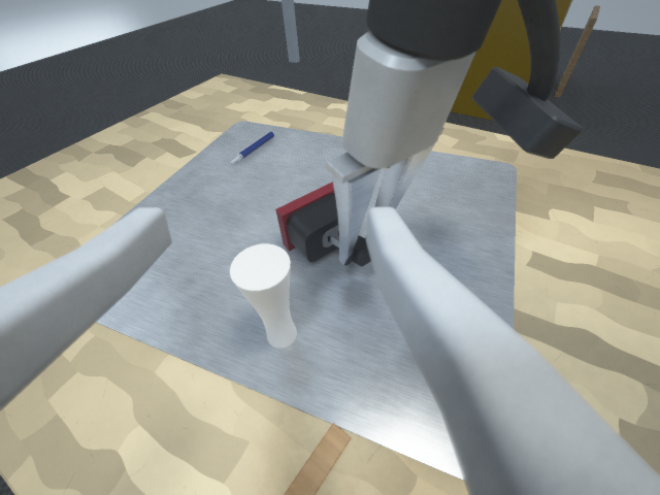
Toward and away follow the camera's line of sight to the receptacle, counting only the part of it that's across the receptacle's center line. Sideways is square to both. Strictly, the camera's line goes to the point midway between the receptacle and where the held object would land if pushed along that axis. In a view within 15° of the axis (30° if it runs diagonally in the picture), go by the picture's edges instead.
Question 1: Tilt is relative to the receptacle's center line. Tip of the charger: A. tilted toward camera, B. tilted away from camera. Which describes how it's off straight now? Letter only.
B
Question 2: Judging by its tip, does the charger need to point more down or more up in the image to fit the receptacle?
up
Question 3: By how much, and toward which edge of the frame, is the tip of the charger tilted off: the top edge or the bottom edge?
9° toward the bottom edge
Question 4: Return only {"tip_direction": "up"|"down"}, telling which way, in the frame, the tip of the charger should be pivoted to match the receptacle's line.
{"tip_direction": "up"}
